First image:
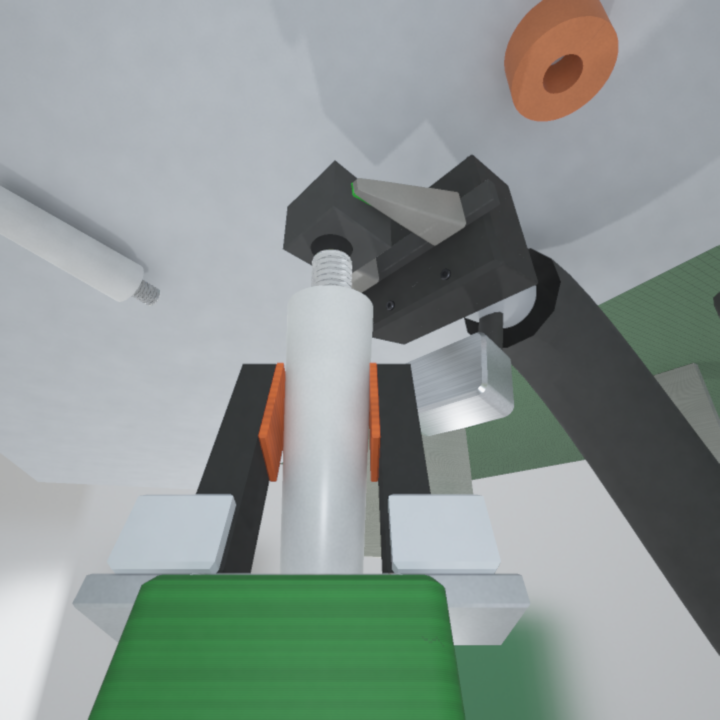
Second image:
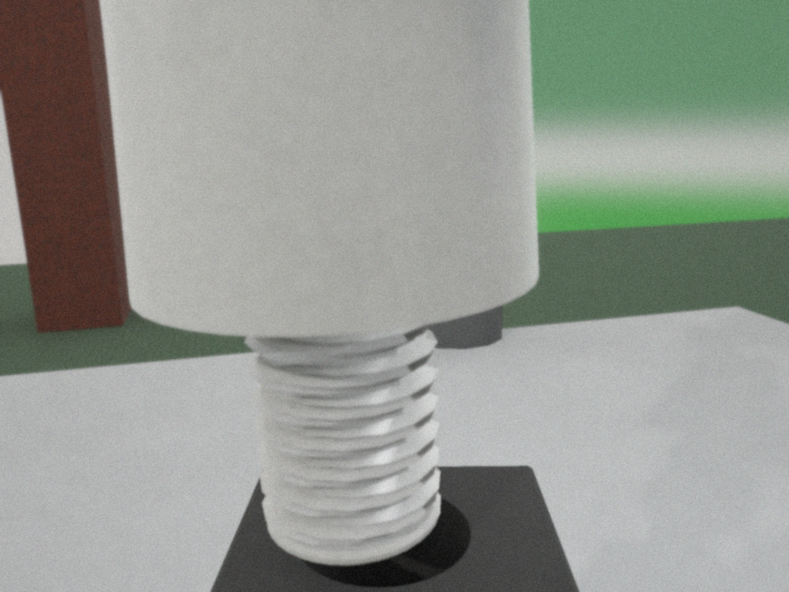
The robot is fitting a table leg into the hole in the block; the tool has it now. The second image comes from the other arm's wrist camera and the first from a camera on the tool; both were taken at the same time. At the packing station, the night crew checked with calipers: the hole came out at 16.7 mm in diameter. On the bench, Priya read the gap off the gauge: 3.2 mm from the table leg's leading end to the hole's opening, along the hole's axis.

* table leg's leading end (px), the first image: (332, 261)
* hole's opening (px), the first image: (331, 249)
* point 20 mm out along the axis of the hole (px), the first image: (330, 291)
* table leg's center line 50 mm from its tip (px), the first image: (328, 379)
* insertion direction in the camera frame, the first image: [0.00, -0.90, 0.43]
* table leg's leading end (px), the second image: (353, 514)
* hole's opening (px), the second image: (382, 530)
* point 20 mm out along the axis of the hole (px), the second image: (377, 327)
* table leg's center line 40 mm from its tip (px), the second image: (322, 42)
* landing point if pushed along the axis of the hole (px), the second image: (354, 545)
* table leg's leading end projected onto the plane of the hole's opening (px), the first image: (332, 255)
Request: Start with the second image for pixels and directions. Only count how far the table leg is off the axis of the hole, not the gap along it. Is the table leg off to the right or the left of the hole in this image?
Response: The left
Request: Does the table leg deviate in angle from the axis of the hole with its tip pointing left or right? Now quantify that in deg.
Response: right, 1.6°
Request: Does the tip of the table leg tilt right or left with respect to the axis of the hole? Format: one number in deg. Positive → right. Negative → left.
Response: 1.6
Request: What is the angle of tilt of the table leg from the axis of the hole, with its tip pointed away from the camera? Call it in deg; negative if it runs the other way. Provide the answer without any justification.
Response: 1.4
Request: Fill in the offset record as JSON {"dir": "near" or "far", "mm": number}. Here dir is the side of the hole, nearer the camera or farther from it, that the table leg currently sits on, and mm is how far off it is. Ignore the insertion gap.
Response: {"dir": "near", "mm": 2.3}
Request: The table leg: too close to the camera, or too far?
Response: Too close
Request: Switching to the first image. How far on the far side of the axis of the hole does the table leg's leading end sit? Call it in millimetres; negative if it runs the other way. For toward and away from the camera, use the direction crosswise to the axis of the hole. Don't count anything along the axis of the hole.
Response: 3.4
